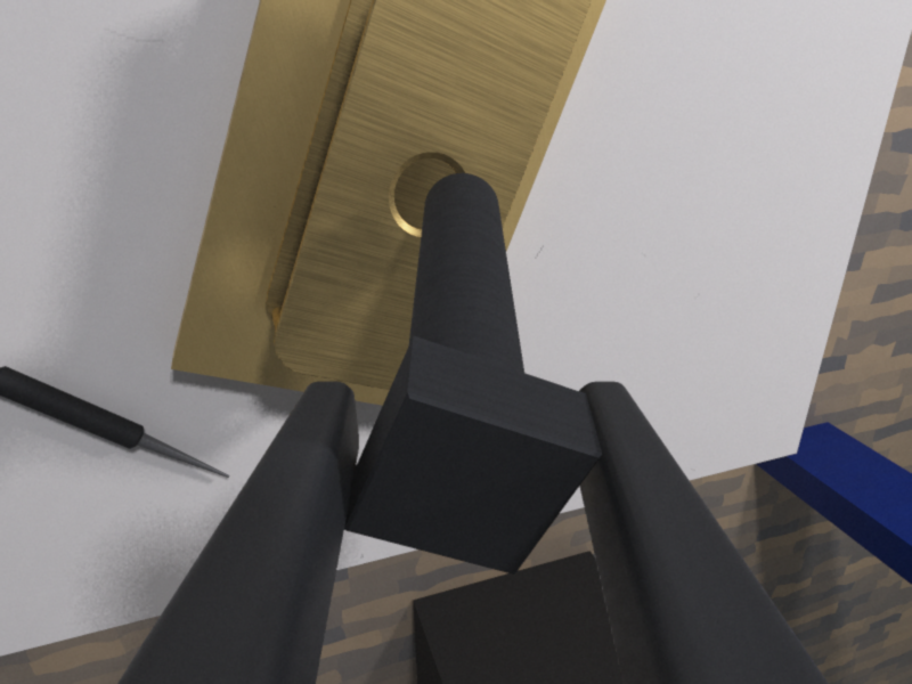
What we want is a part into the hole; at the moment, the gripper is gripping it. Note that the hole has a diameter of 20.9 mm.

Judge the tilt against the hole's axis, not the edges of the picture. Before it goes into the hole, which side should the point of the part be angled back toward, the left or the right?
It should be angled back toward the left.
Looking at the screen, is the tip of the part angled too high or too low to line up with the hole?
Too high
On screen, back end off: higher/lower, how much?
Lower, 8°
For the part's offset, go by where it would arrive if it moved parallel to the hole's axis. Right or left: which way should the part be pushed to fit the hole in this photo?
It should be pushed to the left.
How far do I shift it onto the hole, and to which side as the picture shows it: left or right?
5.1 mm to the left
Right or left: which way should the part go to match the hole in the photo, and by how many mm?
Left, 5.1 mm
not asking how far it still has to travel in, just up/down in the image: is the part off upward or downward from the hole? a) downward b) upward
a
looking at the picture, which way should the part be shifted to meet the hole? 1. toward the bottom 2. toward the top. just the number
2
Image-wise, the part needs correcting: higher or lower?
Higher
